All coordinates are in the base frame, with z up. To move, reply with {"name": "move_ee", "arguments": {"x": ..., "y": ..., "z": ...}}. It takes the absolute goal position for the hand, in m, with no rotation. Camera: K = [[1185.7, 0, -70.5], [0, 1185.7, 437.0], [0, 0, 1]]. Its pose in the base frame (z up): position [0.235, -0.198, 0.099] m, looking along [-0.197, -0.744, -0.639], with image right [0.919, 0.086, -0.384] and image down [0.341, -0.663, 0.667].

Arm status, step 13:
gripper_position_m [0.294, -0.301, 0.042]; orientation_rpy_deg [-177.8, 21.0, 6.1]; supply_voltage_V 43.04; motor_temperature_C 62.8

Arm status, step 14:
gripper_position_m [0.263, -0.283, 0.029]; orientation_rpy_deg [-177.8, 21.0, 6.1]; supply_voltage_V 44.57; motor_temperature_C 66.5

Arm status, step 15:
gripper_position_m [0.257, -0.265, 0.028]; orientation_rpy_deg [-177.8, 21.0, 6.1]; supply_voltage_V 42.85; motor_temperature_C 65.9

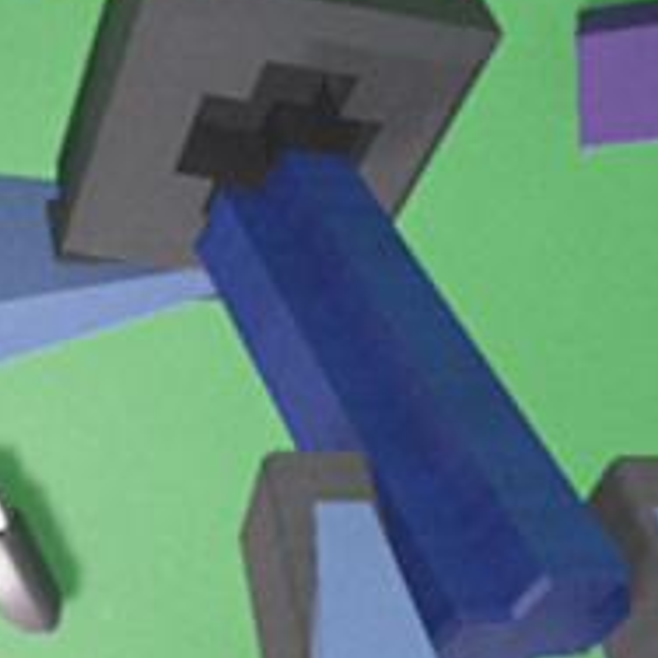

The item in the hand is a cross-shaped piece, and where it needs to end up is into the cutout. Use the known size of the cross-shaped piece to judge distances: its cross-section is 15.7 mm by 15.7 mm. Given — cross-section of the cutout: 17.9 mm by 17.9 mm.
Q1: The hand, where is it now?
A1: [0.257, -0.265, 0.028]
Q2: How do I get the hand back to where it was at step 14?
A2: {"name": "move_ee", "arguments": {"x": 0.263, "y": -0.283, "z": 0.029}}
